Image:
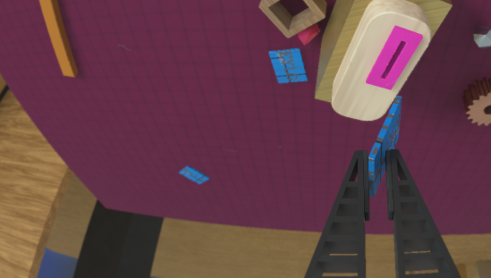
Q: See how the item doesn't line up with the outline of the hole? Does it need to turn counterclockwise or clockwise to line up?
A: clockwise

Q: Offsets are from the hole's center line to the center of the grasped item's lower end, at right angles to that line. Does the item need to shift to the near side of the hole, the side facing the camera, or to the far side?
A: near

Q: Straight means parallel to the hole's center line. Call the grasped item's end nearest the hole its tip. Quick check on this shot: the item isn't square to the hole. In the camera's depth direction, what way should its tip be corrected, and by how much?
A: Toward the camera, 5°

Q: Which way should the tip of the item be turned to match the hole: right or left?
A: Left

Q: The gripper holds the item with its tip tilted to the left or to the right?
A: The tip is tilted to the right.

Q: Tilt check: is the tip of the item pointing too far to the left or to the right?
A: right
